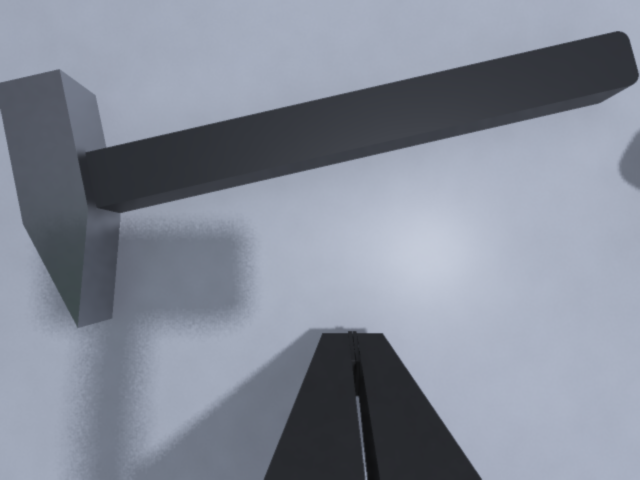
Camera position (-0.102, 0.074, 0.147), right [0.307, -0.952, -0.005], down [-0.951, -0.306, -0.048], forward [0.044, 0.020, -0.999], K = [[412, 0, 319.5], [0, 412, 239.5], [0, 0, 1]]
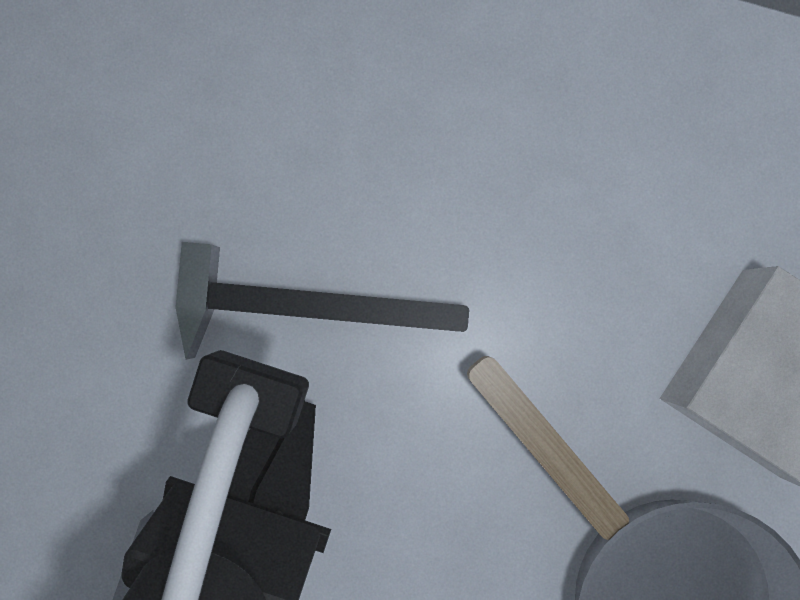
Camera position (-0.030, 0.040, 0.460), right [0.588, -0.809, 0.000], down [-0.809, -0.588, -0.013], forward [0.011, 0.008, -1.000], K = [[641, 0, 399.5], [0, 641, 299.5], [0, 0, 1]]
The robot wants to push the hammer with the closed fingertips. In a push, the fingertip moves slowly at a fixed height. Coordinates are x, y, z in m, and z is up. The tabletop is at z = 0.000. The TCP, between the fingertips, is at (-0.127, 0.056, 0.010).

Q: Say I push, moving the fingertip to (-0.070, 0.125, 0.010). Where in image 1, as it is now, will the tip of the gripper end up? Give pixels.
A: (208, 124)

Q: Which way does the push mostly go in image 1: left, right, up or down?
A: up

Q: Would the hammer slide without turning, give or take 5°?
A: No

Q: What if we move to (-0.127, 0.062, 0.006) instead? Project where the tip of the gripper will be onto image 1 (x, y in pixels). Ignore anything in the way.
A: (334, 339)

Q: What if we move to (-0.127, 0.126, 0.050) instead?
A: (76, 290)

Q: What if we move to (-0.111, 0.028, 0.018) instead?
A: (454, 332)
